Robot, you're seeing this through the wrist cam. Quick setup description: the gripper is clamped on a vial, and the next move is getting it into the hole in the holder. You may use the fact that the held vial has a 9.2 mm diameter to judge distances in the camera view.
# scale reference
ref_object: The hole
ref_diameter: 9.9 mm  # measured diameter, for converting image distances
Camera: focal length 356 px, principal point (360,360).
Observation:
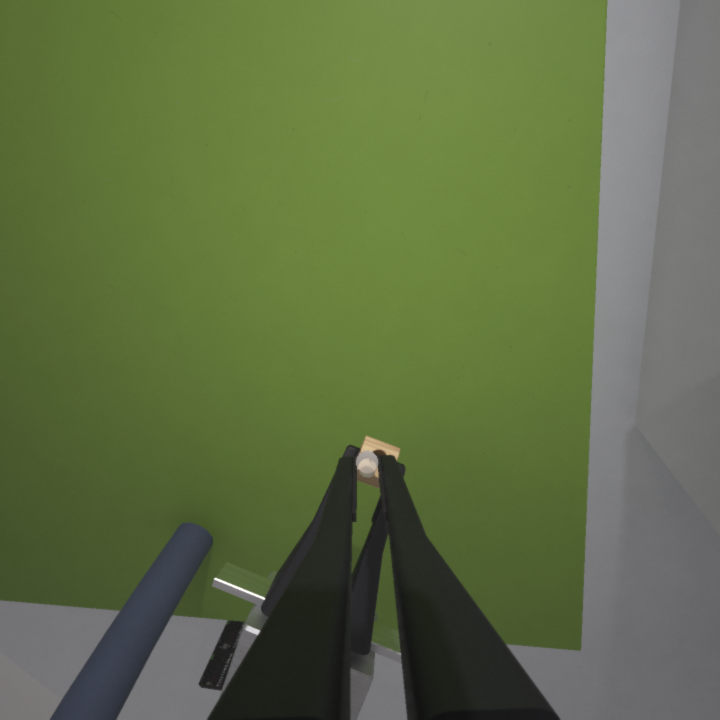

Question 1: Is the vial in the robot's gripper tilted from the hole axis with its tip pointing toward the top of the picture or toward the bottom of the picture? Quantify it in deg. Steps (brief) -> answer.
Tip at (367,468)
30 mm back along its center line: (367,462)
If it were straight, that would be at (374,460)
The difference has a component of 2.8 px toward the bottom of the picture
At about 2.42 px/mm, that's 2.8 / 2.42 = 1.2 mm
Its rear end leans asin(1.2 / 30) = 2° that way, so its tip points toward the top of the picture
So: 2° up
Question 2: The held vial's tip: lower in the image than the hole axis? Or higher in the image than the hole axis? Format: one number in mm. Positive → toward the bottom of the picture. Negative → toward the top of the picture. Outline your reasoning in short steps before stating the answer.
Tip at (367,468), hole at (378,459)
Gap along the axis ≈ 9.2 mm
Pushed straight in, it lands at (365,470)
Its miss has a component of 11.3 px toward the bottom of the picture
Scale that way ≈ 1.95 px/mm
Offset = 11.3 / 1.95 = 5.8 mm
So: 5.8
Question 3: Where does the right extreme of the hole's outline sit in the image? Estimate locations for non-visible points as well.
(387,459)
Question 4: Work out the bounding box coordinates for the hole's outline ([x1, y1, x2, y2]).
[369, 449, 387, 468]
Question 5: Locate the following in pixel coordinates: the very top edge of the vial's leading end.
(367,459)
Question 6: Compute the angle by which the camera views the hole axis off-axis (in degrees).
11
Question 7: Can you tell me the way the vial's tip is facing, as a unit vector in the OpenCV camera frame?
[0.02, 0.36, 0.93]
